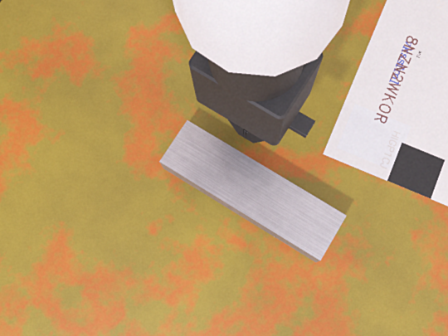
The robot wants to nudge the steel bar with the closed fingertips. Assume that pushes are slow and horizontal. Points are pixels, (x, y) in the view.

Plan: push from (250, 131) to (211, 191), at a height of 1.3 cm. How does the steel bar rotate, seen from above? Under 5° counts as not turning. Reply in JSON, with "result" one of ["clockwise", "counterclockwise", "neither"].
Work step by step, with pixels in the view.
In the view, it goes mostly down.
The center of mass is at (251, 191).
The push's line passes left of the center of mass.
Pushing down, left of the center of mass, turns it counterclockwise.
Answer: {"result": "counterclockwise"}
